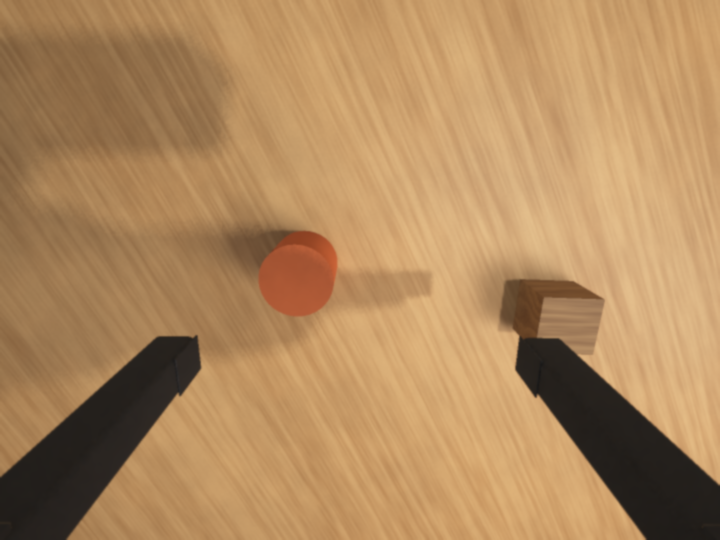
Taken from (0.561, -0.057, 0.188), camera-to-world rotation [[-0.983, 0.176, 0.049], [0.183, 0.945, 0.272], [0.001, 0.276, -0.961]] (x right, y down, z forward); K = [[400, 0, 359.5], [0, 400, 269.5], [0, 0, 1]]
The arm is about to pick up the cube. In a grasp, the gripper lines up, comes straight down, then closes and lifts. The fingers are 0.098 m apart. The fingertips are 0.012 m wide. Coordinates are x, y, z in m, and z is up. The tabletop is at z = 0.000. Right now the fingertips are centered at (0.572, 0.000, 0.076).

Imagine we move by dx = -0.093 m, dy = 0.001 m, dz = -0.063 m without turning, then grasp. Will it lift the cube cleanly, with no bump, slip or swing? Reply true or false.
false

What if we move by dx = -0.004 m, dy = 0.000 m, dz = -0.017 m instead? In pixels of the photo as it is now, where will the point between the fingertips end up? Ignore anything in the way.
(369, 327)

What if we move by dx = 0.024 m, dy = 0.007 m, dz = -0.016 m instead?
(296, 359)

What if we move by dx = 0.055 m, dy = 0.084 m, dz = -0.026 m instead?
(269, 515)

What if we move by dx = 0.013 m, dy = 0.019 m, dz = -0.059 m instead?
(339, 333)

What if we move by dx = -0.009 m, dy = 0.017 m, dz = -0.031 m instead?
(389, 347)

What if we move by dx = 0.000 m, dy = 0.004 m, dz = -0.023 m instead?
(360, 331)

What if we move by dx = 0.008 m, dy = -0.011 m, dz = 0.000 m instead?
(327, 325)
